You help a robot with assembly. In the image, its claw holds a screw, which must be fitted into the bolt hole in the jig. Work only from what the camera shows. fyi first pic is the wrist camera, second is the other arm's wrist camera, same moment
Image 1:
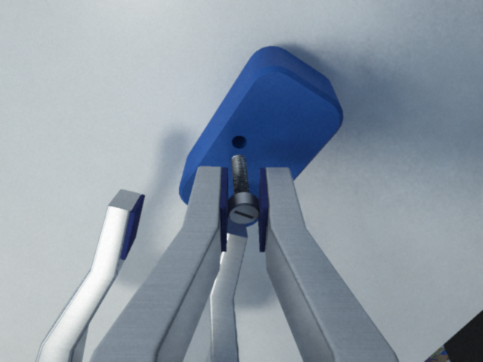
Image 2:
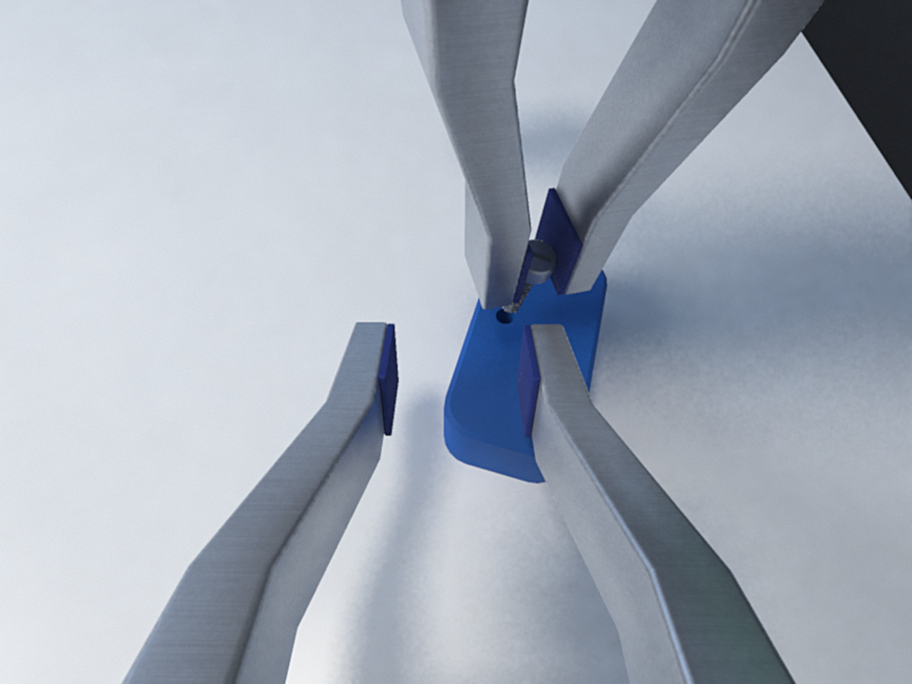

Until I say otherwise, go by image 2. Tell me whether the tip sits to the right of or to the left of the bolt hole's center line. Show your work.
Tip at (510, 305), bolt hole at (505, 316)
Gap along the axis ≈ 9.7 mm
Pushed straight in, it lands at (507, 322)
Its miss has a component of 3.1 px to the right
Scale that way ≈ 2.97 px/mm
Offset = 3.1 / 2.97 = 1.0 mm
Answer: right
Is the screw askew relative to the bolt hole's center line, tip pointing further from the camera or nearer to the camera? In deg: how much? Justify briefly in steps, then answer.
Tip at (510, 305)
20 mm back along its center line: (528, 272)
If it were straight, that would be at (518, 264)
The difference has a component of 5.3 px nearer to the camera
At about 2.69 px/mm, that's 5.3 / 2.69 = 2.0 mm
Its rear end leans asin(2.0 / 20) = 6° that way, so its tip points further from the camera
Answer: further, 6°
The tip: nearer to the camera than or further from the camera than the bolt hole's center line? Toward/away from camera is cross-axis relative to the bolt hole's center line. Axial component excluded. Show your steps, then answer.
Image 2: tip at (510, 305), bolt hole at (505, 316)
Image 1: tip at (238, 159), bolt hole at (239, 142)
Let g be the gap along the axis, d the offset away from image 2's camera, and s the offset to the right in image 2
s ≈ 1.0 mm
In image 2 it looks 3.8 mm out along the axis: 0.58 g + 0.82 d = 3.8
In image 1 it looks 7.0 mm out along the axis: 0.51 g - 0.78 d + 0.36 s = 7.0
Solving: g = 9.7 mm, d = -2.2 mm
Answer: nearer
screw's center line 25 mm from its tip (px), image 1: (243, 207)
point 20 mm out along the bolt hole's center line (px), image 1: (237, 169)
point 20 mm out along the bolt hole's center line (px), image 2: (512, 279)
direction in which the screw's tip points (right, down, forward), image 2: [-0.16, 0.40, 0.90]
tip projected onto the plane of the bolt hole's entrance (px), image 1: (239, 147)
